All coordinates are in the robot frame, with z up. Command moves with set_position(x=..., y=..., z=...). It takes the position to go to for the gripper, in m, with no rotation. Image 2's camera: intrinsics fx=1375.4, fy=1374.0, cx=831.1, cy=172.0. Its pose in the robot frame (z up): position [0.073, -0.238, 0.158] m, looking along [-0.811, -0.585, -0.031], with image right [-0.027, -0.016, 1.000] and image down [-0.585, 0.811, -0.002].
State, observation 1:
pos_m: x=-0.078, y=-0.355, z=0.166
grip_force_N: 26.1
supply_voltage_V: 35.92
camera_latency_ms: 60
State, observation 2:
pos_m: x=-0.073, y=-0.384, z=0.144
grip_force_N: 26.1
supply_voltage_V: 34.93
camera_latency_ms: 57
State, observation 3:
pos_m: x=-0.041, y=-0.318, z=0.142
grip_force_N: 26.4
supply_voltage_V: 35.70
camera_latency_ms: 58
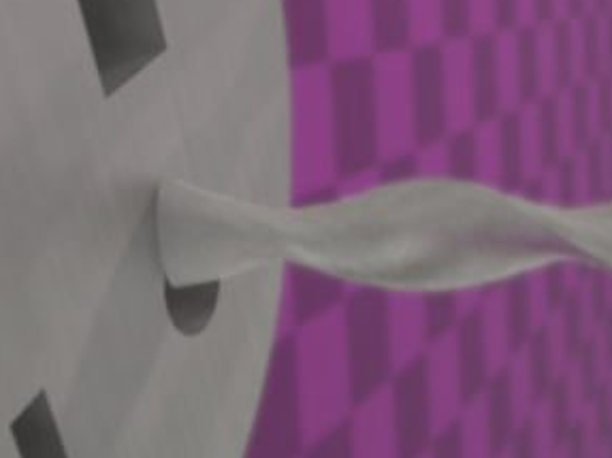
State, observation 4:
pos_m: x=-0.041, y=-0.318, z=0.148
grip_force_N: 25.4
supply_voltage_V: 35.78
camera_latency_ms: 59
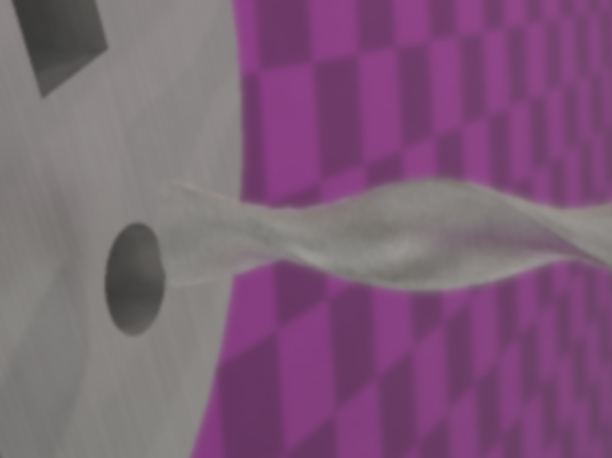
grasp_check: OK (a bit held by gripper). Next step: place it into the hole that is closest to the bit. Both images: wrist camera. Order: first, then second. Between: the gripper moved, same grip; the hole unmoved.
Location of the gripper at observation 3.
x=-0.041, y=-0.318, z=0.142
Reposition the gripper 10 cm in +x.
set_position(x=0.059, y=-0.318, z=0.148)
